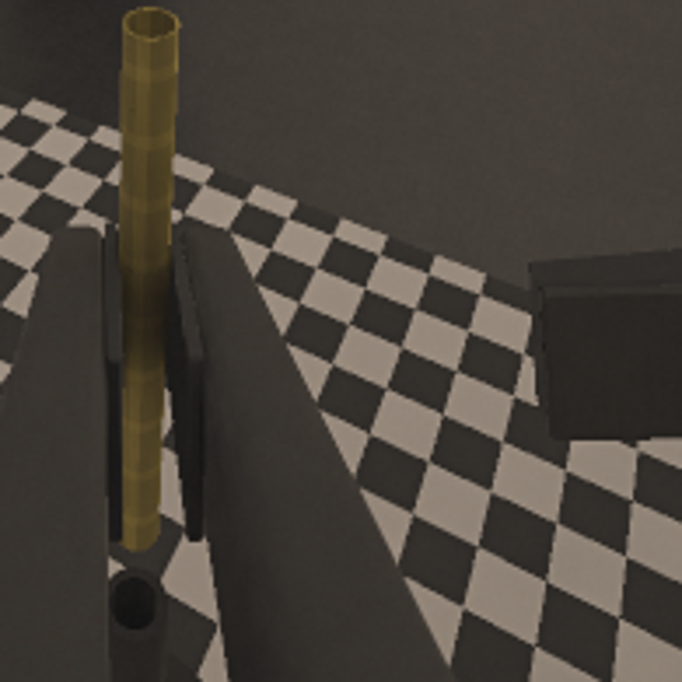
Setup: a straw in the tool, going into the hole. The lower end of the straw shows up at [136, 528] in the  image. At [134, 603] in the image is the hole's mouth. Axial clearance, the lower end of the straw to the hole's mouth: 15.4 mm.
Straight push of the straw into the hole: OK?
Yes. It's lined up and straight, so guide it straight in.
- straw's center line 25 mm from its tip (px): [140, 392]
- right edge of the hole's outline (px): [158, 604]
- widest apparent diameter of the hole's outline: 52 px
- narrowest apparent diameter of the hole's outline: 48 px
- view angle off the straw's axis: 33°
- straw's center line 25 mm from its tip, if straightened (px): [140, 392]
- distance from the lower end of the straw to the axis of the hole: 0.0 mm
